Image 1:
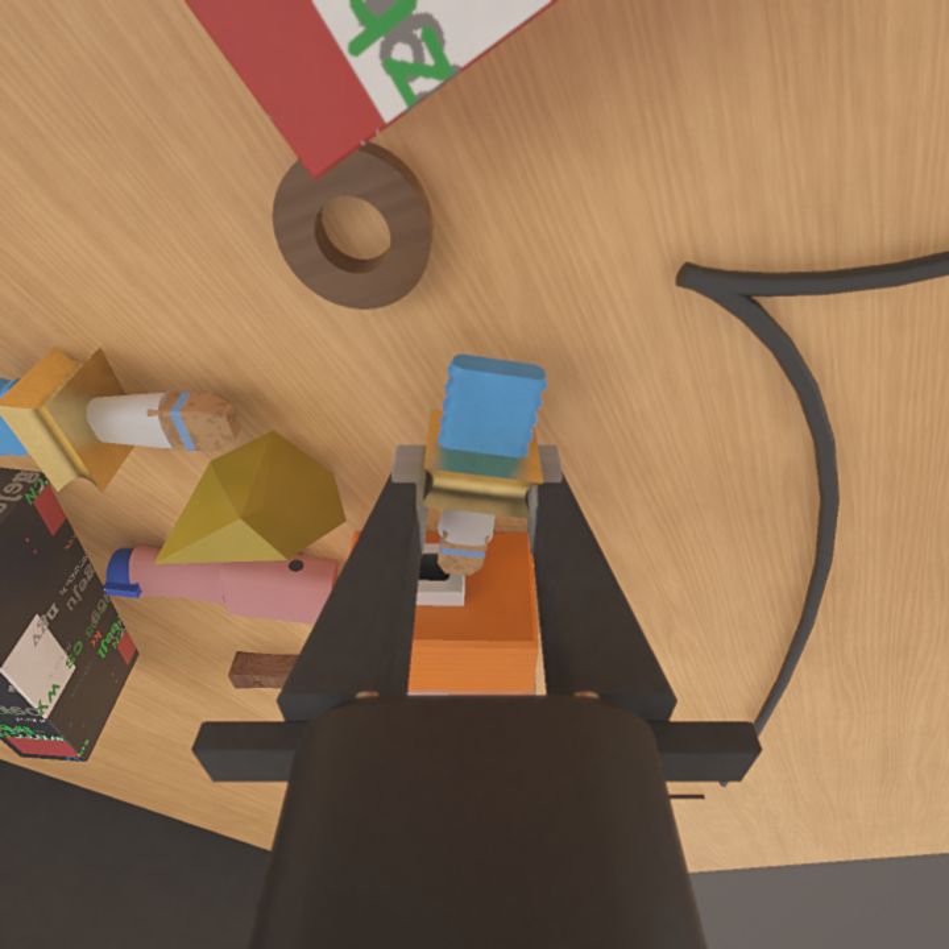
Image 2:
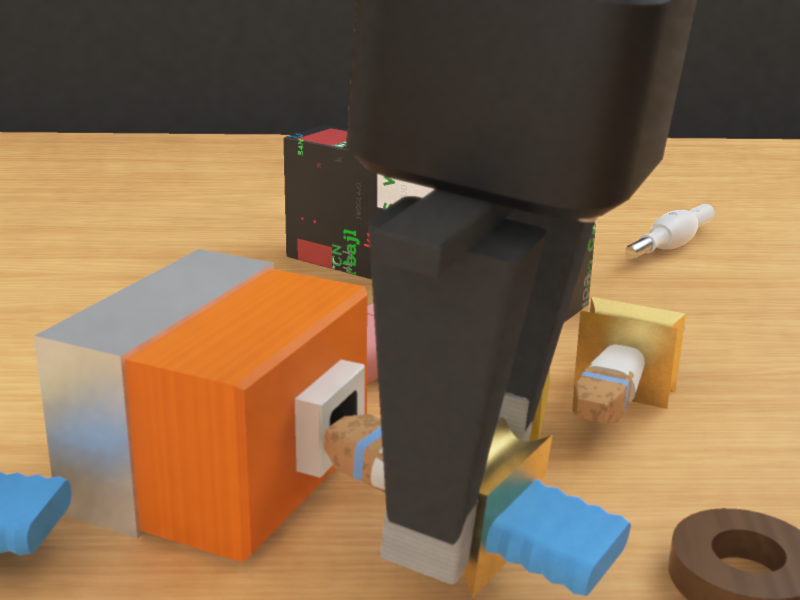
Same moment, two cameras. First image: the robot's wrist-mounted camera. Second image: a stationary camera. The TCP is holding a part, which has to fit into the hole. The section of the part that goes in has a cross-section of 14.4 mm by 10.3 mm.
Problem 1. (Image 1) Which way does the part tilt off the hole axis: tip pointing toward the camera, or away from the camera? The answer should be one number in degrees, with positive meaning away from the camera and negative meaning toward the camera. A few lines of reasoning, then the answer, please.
If it were straight, the part would be seen about 37° from end-on
It's seen about 42° from end-on
Its back end leans 42 - 37 = 5° away from the camera, so its tip points toward the camera
Final answer: -5
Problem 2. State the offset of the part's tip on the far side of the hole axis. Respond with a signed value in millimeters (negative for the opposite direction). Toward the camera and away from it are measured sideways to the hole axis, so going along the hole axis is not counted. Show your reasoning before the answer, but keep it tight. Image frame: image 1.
Image 1: tip at (457, 567), hole at (427, 566)
Image 2: tip at (334, 432), hole at (343, 420)
Let g be the gap along the axis, d the offset away from image 1's camera, and s the offset to the right in image 1
s ≈ 10.2 mm
In image 1 it looks -1.5 mm out along the axis: 0.61 g + 0.8 d - 0.03 s = -1.5
In image 2 it looks -1.5 mm out along the axis: 0.92 g + 0.25 d - 0.31 s = -1.5
Solving: g = 2.8 mm, d = -3.6 mm
Final answer: -3.6
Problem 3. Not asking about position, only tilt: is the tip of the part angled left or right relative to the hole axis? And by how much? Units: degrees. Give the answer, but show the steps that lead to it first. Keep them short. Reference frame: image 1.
Tip at (457, 567)
50 mm back along its center line: (482, 448)
If it were straight, that would be at (452, 456)
The difference has a component of 31.2 px right
At about 3.62 px/mm, that's 31.2 / 3.62 = 8.6 mm
Its back end leans asin(8.6 / 50) = 10° that way, so its tip points left
Final answer: left, 10°
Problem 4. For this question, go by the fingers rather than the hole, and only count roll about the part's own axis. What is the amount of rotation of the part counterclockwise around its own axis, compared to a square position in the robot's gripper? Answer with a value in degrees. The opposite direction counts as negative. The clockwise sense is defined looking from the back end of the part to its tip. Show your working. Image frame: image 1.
Across its tip, its midline runs from (445, 566) to (470, 568)
Square in the fingers, that would run from (445, 566) to (470, 568)
So it's rolled about 0°
Final answer: 0
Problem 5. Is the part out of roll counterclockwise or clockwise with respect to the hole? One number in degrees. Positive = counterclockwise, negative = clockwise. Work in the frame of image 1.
1
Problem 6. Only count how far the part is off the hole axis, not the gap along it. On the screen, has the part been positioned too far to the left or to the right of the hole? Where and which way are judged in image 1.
It has been positioned too far to the right.
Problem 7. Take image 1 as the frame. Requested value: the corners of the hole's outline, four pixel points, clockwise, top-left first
(407, 554), (449, 554), (448, 579), (403, 579)
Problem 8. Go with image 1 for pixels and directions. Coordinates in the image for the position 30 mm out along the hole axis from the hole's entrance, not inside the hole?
(420, 507)
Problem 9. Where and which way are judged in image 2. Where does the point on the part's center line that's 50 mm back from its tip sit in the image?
(507, 511)
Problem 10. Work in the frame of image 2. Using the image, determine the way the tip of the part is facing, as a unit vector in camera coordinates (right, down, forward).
[-0.83, -0.30, 0.47]
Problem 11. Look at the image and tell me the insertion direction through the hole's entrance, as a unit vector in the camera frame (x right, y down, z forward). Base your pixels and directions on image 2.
[-0.91, -0.17, 0.37]
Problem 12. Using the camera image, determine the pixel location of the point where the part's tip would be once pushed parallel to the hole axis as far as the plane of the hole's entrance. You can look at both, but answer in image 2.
(324, 430)
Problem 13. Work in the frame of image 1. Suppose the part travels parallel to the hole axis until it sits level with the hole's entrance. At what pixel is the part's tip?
(457, 572)
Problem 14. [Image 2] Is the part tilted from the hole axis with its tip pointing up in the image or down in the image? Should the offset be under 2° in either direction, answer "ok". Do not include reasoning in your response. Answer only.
up
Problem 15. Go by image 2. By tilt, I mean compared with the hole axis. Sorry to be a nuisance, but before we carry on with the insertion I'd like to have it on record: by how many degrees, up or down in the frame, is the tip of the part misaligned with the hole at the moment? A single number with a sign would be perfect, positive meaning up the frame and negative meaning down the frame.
+9°
